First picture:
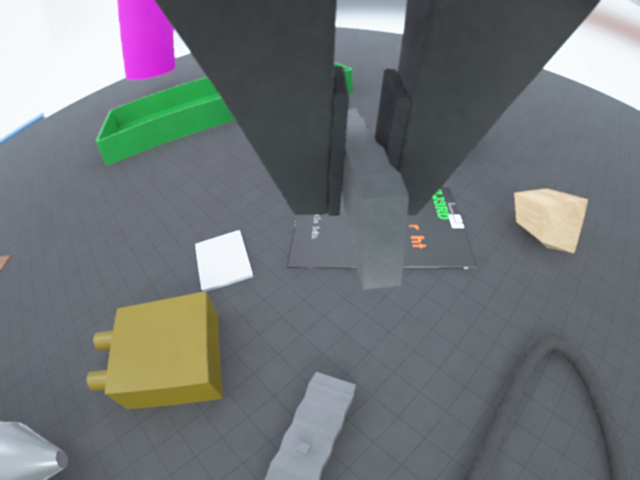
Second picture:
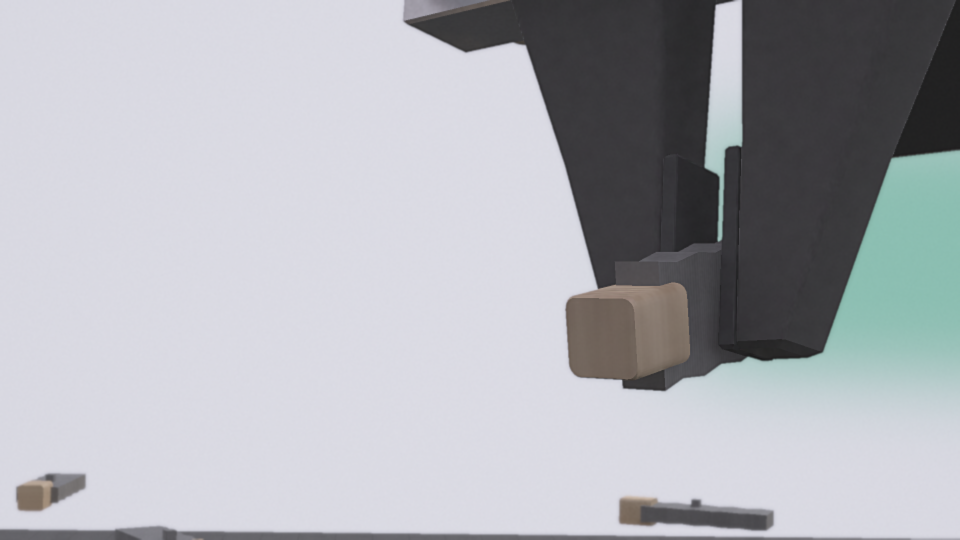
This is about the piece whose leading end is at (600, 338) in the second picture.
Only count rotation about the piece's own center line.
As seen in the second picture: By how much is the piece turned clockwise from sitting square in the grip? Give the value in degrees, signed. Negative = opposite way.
+5

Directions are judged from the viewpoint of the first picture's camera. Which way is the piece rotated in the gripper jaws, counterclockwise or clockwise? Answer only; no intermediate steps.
counterclockwise

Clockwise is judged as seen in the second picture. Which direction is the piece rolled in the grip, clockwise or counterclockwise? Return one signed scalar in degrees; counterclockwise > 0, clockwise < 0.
-5
